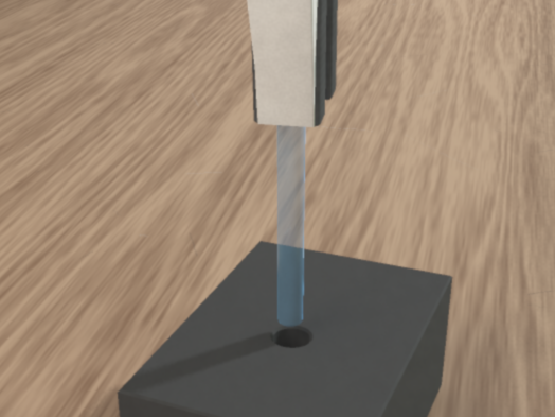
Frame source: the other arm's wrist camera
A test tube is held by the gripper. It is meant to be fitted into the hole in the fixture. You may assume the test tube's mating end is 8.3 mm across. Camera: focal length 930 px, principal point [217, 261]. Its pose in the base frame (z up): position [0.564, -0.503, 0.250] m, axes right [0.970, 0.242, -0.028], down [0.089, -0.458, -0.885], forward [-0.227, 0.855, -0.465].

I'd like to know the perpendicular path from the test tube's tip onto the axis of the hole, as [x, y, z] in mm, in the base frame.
[0.9, -2.1, 0.0]
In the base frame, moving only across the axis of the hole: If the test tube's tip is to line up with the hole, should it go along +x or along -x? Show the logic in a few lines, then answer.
Move right ≈ 0.5 mm, along [0.99, 0.17, 0.00]
Move to the far side ≈ -2.2 mm, along [-0.17, 0.99, 0.00]
x: 0.5 × 0.99 + -2.2 × -0.17 = 0.9 mm
Final answer: +x
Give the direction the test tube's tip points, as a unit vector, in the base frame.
[0.00, 0.01, -1.00]
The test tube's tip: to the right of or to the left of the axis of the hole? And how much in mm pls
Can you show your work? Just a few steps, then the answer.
Tip at [290, 320], hole at [291, 336]
Gap along the axis ≈ 4.7 mm
Pushed straight in, it lands at [289, 332]
Its miss has a component of 1.7 px left
Scale that way ≈ 3.05 px/mm
Offset = 1.7 / 3.05 = 0.6 mm
Final answer: left, 0.6 mm
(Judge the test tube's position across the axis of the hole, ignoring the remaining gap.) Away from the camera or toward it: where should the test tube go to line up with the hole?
Toward it
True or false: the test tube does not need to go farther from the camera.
True
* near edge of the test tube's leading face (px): [290, 326]
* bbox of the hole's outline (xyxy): [272, 326, 310, 346]
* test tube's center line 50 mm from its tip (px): [291, 179]
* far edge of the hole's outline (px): [291, 326]
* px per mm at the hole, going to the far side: 1.6
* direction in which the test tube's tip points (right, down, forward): [0.03, 0.88, 0.47]
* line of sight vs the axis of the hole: 58°
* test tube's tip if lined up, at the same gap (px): [291, 323]
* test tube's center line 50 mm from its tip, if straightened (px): [291, 178]
